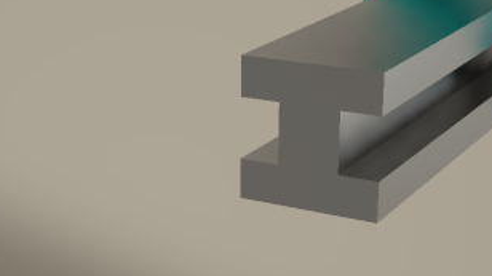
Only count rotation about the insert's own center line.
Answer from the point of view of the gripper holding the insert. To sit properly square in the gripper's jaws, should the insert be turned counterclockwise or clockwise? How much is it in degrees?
Counterclockwise, 6°
